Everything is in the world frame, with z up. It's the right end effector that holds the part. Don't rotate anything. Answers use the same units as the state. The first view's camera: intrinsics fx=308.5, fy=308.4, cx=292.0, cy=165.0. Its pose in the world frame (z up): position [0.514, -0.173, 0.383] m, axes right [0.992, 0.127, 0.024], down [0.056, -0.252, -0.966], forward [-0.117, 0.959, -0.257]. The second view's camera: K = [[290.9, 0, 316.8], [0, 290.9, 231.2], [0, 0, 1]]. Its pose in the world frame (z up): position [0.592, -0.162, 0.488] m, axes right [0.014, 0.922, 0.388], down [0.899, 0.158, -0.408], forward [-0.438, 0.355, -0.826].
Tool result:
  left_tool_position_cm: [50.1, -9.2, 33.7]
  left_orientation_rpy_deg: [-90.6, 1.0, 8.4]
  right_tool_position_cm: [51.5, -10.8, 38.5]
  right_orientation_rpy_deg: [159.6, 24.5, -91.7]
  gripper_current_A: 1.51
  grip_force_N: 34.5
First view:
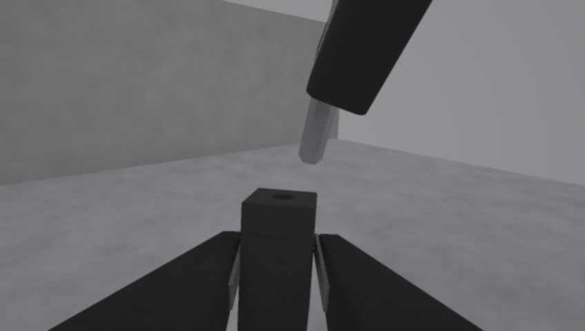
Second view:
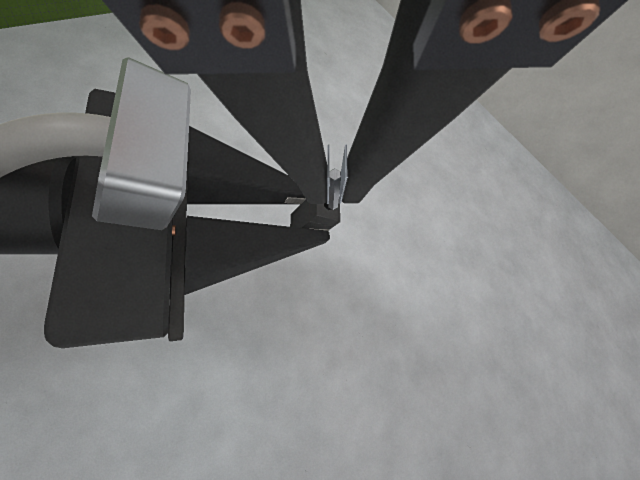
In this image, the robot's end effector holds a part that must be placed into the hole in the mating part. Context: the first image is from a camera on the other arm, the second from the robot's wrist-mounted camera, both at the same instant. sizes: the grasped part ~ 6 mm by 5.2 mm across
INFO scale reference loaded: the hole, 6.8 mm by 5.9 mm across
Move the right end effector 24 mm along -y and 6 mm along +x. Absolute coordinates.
[52.1, -13.2, 38.5]
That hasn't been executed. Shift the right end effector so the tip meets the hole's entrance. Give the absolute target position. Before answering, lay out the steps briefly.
Now at [51.5, -10.8, 38.5]
Move by [-0.7, 0.3, -1.2]
x: 51.5 - 0.7 = 50.8
y: -10.8 + 0.3 = -10.5
z: 38.5 - 1.2 = 37.3
So: [50.8, -10.5, 37.3]
